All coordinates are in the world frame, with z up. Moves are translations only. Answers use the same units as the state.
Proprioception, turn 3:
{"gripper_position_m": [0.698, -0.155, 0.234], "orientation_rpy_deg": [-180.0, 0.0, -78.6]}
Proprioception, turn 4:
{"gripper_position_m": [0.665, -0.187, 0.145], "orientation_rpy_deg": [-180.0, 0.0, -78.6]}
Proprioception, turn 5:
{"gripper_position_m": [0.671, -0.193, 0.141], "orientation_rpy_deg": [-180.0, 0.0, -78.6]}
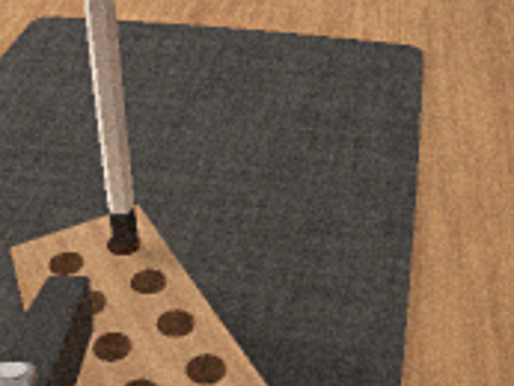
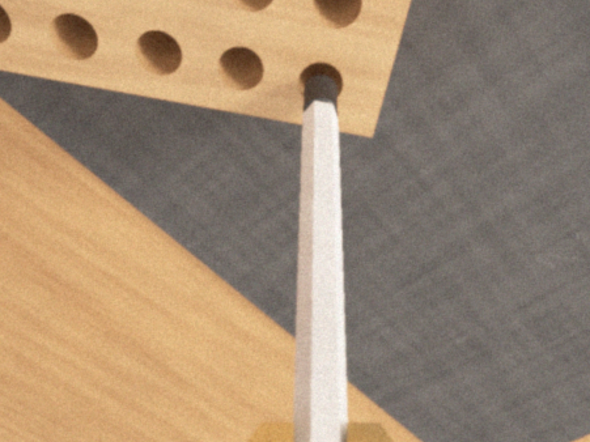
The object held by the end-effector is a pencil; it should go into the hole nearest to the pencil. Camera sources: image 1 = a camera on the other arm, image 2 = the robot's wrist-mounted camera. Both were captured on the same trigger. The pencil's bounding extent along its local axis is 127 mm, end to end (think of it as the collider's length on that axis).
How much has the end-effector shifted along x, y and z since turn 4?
[0.006, -0.006, -0.004]
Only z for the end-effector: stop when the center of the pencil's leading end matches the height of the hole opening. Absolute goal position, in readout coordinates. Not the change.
[0.671, -0.193, 0.140]
